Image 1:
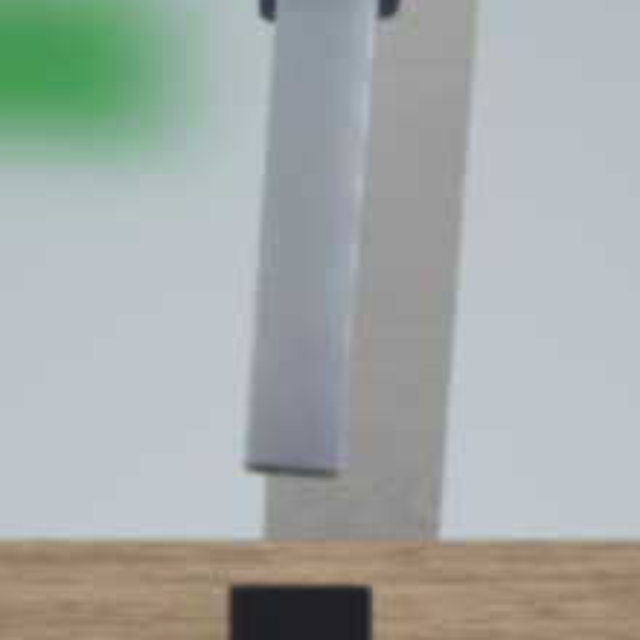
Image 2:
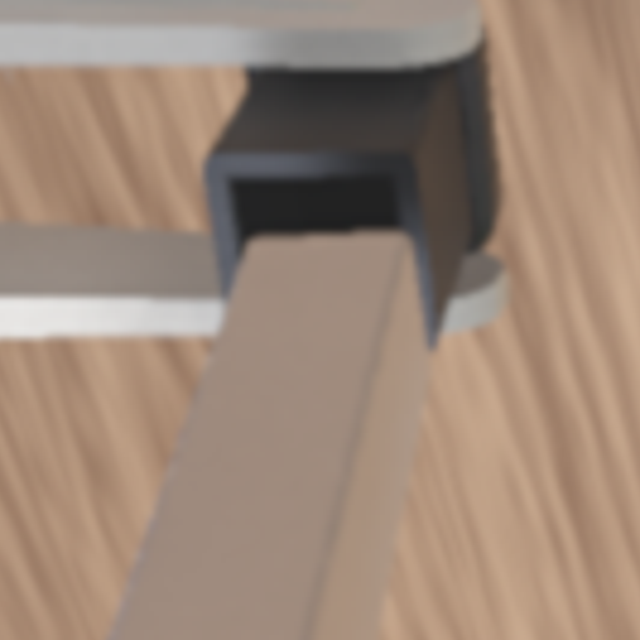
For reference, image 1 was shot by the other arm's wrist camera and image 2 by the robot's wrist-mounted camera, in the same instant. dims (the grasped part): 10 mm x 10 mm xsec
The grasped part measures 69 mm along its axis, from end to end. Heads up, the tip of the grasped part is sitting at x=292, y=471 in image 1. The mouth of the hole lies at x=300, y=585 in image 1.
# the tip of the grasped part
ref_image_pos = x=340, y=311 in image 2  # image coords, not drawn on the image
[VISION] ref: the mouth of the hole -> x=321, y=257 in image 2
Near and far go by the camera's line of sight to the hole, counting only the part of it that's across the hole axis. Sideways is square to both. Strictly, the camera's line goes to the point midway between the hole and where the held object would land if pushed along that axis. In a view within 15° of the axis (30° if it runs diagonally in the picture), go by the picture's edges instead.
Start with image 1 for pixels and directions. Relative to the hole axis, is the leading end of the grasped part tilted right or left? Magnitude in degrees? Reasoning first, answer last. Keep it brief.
Leading end at x=292, y=471
30 mm back along its center line: x=314, y=177
If it were straight, that would be at x=294, y=174
The difference has a component of 20.1 px right
At about 9.82 px/mm, that's 20.1 / 9.82 = 2.0 mm
Its tail end leans asin(2.0 / 30) = 4° that way, so its leading end points left
Answer: 4° left

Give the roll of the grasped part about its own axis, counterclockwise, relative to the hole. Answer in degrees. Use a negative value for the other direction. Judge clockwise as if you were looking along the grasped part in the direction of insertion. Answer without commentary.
1

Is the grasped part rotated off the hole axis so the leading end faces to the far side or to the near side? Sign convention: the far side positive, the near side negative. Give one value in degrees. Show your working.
Leading end at x=292, y=471
30 mm back along its center line: x=314, y=177
If it were straight, that would be at x=294, y=174
The difference has a component of 2.3 px to the far side
At about 3.09 px/mm, that's 2.3 / 3.09 = 0.7 mm
Its tail end leans asin(0.7 / 30) = 1° that way, so its leading end points to the near side
Answer: -1

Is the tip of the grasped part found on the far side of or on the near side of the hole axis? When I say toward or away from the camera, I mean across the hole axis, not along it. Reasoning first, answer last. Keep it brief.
Image 1: leading end at x=292, y=471, hole at x=300, y=585
Image 2: leading end at x=340, y=311, hole at x=321, y=257
Let g be the gap along the axis, d the offset away from image 1's camera, and s the offset to the right in image 1
s ≈ -0.9 mm
In image 1 it looks 11.7 mm out along the axis: 1.0 g + 0.01 d = 11.7
In image 2 it looks 2.3 mm across the axis (right is positive): 0.87 d + 0.5 s = 2.3
Solving: g = 11.7 mm, d = 3.2 mm
Answer: far side
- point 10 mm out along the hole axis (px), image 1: x=301, y=485
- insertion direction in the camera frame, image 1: [-0.01, 1.00, 0.07]
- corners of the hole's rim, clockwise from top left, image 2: x=229, y=180, x=391, y=177, x=410, y=330, x=254, y=333
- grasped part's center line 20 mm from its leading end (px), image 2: x=296, y=473
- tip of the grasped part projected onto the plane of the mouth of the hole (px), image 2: x=368, y=243
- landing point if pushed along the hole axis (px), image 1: x=291, y=585
